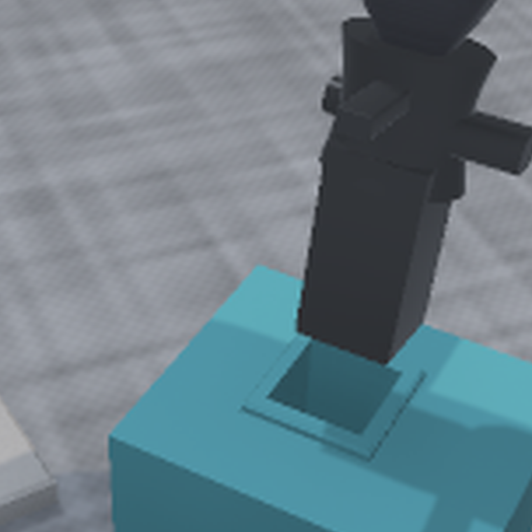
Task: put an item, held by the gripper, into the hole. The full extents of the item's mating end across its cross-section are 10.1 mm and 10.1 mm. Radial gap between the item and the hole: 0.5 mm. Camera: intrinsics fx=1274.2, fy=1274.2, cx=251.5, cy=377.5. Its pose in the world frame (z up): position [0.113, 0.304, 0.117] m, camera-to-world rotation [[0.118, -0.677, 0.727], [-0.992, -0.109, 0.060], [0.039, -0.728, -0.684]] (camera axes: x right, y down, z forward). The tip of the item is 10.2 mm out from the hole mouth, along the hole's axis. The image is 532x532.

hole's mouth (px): (335, 385)
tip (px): (359, 329)
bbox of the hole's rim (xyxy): [266, 338, 402, 435]
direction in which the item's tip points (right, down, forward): [-0.13, 0.83, 0.54]
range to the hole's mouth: 13.8 cm
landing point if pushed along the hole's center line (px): (350, 401)
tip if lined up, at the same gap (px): (343, 313)

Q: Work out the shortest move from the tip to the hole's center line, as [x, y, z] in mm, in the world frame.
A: [2.3, 1.8, 0.0]

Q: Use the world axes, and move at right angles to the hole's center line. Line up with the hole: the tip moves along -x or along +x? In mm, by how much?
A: 2.3 mm +x

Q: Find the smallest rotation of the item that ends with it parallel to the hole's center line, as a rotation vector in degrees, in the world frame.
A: [-4, -11, 0]

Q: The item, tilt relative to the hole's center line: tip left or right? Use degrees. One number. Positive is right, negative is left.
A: -4

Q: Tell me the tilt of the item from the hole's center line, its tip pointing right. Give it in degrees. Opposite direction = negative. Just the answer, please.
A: -4

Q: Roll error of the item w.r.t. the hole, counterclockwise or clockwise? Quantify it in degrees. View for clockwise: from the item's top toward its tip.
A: 0°

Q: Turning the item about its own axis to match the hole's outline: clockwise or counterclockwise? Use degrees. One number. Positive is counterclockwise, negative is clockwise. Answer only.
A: 0

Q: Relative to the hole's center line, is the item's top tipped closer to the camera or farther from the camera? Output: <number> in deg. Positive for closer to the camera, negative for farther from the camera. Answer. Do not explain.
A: -11

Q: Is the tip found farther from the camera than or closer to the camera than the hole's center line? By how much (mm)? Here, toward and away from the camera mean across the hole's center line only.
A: 2.3 mm closer

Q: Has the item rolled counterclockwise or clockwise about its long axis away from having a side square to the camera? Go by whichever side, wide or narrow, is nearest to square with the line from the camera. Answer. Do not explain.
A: clockwise
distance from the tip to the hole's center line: 2.9 mm
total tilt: 11°
